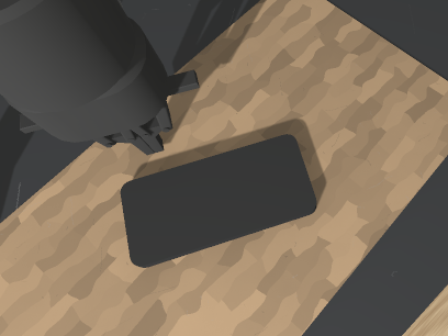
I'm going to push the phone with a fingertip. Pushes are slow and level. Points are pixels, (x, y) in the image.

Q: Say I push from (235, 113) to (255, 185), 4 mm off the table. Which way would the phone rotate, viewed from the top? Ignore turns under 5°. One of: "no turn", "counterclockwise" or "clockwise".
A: clockwise

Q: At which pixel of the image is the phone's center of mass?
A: (219, 197)
